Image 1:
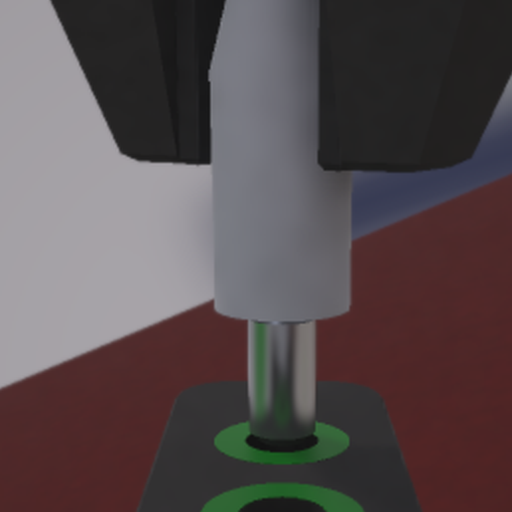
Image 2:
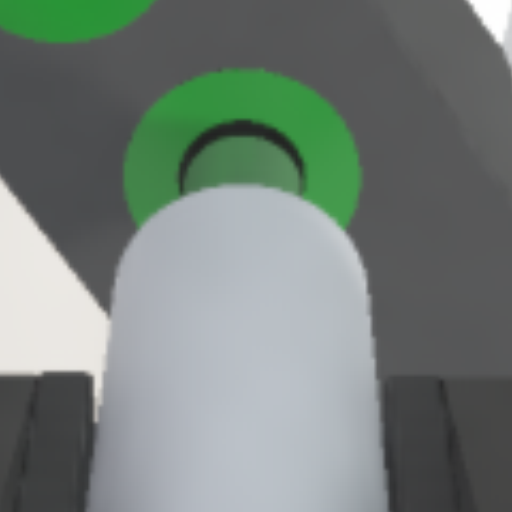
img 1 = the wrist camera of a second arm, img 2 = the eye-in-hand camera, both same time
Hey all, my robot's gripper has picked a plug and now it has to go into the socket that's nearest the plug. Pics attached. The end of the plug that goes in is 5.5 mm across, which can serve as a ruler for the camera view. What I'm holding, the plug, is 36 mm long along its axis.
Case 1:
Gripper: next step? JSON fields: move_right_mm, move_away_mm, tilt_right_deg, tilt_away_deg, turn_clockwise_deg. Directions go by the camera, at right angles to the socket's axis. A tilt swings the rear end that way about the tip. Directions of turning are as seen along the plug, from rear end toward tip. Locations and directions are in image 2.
{"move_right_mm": 0.0, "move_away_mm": -0.1, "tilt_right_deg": 0, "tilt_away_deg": 0, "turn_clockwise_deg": 0}
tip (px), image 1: [282, 438]
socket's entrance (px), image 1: [281, 440]
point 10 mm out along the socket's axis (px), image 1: [282, 321]
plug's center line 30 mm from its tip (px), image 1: [281, 54]
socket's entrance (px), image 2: [242, 177]
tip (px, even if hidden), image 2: [242, 181]
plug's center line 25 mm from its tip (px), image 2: [238, 496]
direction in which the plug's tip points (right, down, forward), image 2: [-0.01, -0.31, 0.95]
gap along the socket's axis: 0 mm
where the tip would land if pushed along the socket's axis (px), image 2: [242, 179]
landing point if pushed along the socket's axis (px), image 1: [282, 440]
